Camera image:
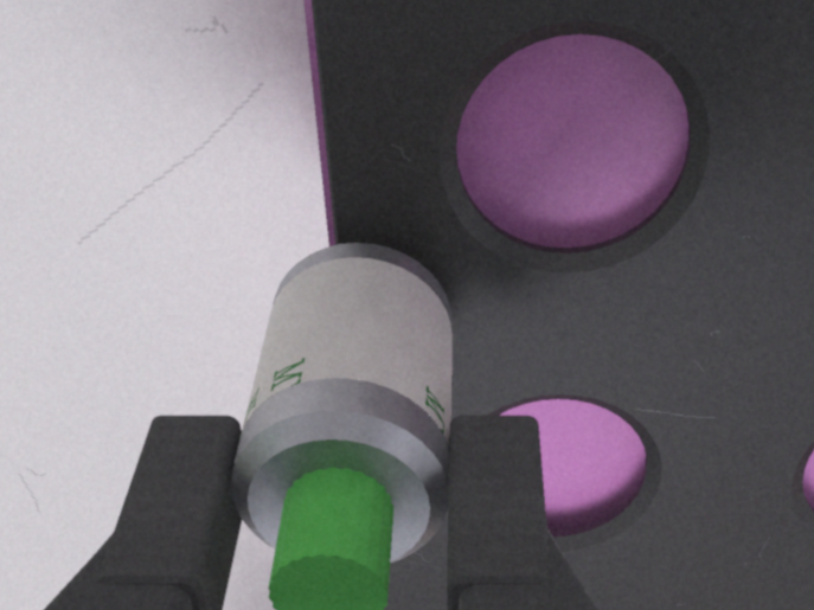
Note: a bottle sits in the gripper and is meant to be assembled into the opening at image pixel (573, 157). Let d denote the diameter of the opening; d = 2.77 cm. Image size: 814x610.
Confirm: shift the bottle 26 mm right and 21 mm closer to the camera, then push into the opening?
Yes. It's already straight, so go ahead.
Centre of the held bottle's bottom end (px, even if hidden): [363, 312]
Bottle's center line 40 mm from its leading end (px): [335, 534]
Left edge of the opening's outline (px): [456, 157]
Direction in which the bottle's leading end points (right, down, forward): [0.00, -0.65, 0.76]
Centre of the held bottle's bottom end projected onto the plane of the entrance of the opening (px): [364, 305]
